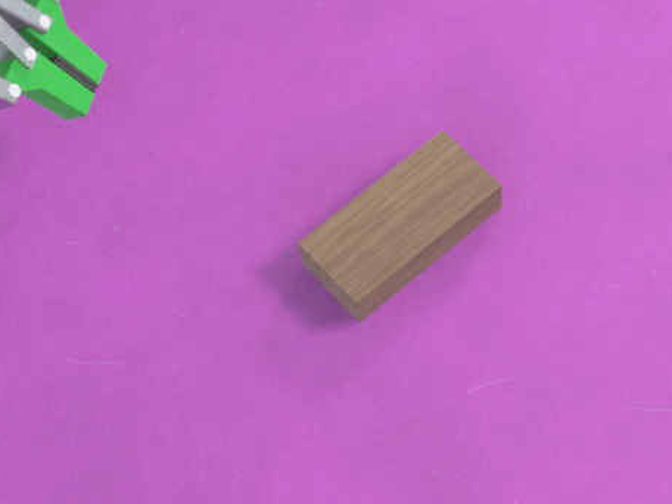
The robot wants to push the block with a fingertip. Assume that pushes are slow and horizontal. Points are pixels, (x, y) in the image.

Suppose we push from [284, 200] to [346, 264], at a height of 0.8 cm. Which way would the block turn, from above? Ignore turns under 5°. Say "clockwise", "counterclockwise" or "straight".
counterclockwise
